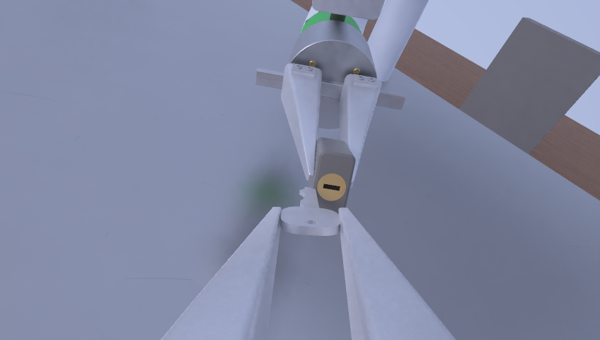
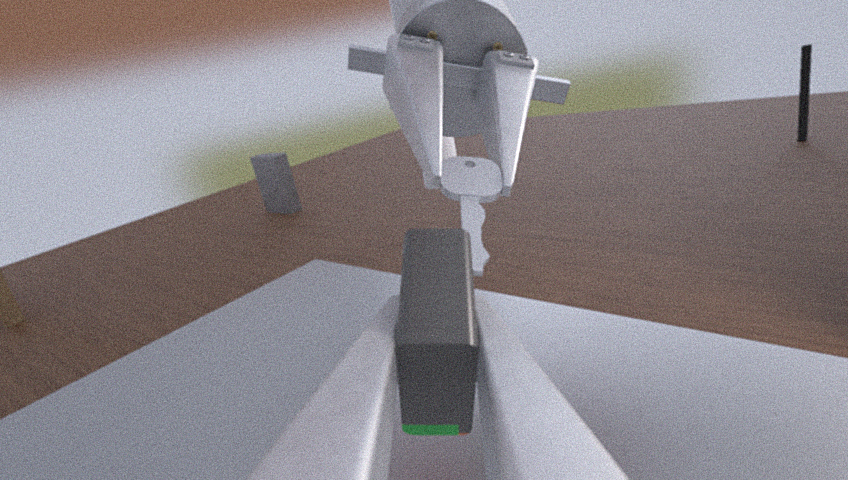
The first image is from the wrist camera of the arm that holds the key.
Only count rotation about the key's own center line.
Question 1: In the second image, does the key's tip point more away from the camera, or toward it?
Toward
